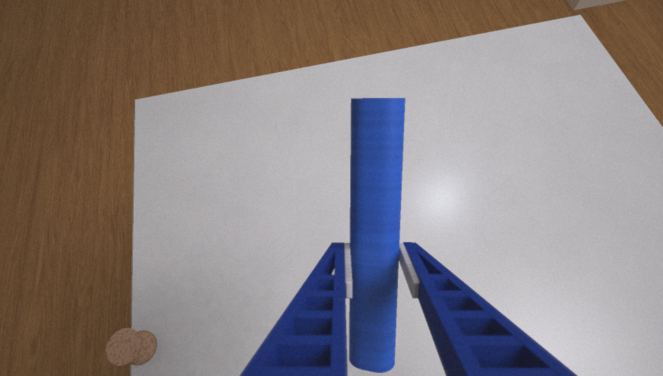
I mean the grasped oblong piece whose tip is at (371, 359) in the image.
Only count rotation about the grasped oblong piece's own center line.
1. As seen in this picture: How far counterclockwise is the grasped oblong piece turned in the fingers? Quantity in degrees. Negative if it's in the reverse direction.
-16
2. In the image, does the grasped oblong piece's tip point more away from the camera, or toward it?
Away
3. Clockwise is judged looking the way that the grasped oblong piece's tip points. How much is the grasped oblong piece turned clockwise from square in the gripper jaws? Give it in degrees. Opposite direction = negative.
16
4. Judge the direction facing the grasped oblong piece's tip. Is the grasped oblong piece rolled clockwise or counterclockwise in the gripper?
Counterclockwise
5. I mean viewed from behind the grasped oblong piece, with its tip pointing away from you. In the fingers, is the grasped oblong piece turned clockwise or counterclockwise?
Clockwise
